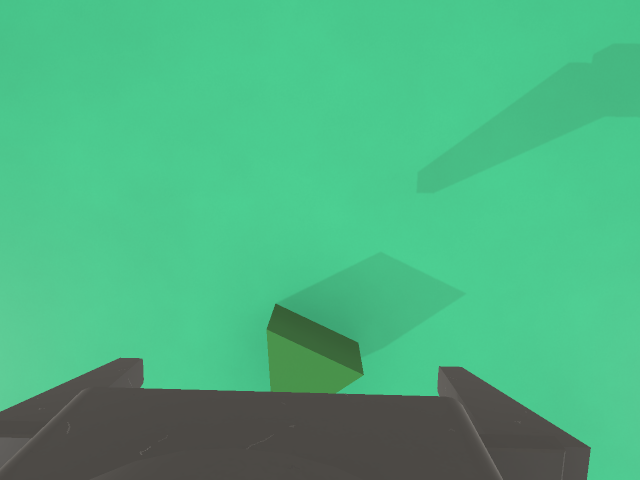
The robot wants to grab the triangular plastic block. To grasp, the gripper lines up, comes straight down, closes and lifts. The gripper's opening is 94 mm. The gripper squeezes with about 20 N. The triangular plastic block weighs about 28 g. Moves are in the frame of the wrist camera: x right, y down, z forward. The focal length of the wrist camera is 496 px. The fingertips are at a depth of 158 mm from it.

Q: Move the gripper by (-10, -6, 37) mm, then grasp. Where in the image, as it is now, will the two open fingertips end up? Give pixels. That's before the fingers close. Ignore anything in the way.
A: (151, 330) and (389, 337)

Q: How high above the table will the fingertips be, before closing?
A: 38 mm

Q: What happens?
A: The fingers miss it, and close on air.

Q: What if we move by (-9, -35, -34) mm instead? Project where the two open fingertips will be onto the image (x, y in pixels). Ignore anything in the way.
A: (60, 266) and (435, 275)

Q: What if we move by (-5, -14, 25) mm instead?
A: (155, 314) and (409, 321)

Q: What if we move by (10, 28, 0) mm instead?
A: (173, 458) and (468, 466)

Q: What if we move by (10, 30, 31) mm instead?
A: (198, 426) and (444, 433)

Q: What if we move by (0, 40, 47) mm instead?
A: (183, 436) and (410, 442)
